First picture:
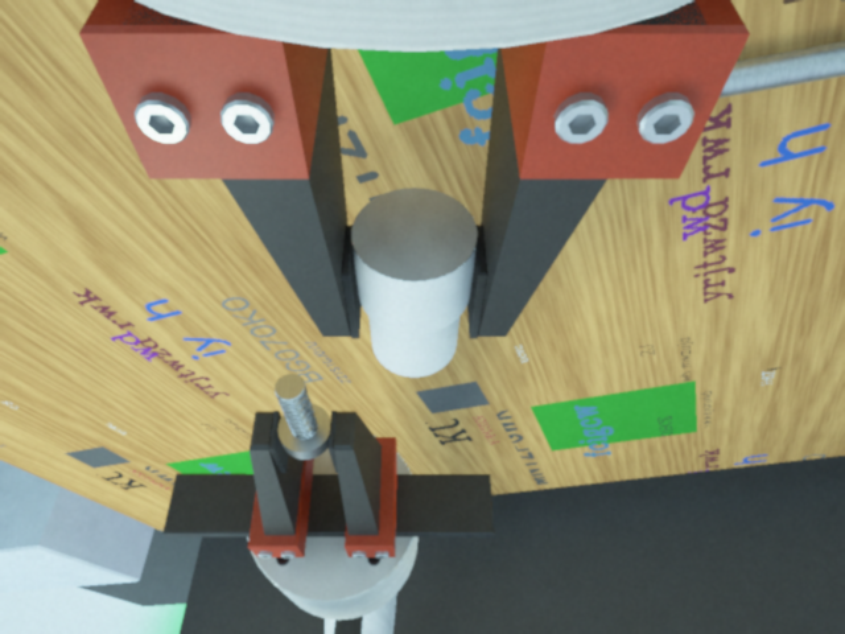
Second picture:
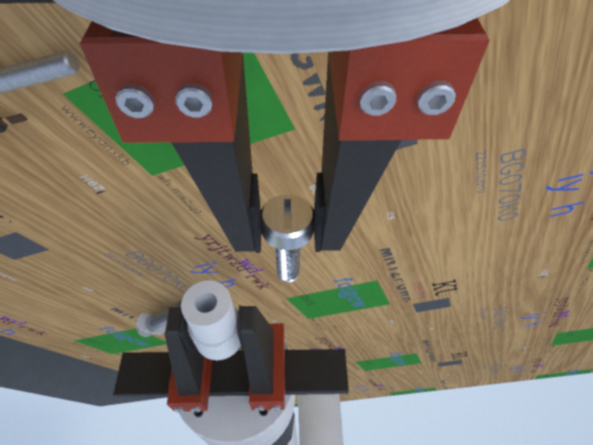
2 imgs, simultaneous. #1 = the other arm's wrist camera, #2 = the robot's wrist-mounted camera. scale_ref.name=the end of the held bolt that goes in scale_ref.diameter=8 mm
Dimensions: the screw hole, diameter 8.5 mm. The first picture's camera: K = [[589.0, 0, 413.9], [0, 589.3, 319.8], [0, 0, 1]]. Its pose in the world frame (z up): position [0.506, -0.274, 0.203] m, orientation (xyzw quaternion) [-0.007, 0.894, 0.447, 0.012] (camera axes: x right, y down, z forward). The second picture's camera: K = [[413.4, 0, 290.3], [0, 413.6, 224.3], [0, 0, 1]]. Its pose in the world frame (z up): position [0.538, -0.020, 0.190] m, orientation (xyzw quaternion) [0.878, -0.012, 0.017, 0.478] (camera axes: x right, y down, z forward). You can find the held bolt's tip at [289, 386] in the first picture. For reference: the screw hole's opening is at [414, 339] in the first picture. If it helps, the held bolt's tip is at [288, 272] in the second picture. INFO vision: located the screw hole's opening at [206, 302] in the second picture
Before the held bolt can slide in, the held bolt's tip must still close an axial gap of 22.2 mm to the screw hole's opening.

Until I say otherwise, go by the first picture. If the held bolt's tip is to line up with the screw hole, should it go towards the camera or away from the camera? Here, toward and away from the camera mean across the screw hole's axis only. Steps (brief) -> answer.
The first picture: tip at [289, 386], screw hole at [414, 339]
The second picture: tip at [288, 272], screw hole at [206, 302]
Let g be the gap along the axis, d the offset away from the first picture's camera, and s the offset to the right in the first picture
s ≈ -30.6 mm
In the first picture it looks 11.8 mm out along the axis: 0.53 g - 0.82 d - 0.19 s = 11.8
In the second picture it looks -1.6 mm out along the axis: 0.46 g + 0.7 d + 0.55 s = -1.6
Solving: g = 22.3 mm, d = 7.1 mm
Answer: towards
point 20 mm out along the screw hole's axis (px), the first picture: [414, 382]
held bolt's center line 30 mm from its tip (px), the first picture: [306, 433]
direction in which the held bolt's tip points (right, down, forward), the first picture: [0.01, -0.55, -0.83]
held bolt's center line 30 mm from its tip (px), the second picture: [287, 218]
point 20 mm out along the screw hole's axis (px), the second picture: [195, 277]
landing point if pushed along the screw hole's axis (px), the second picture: [288, 300]
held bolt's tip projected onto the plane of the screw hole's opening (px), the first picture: [271, 339]
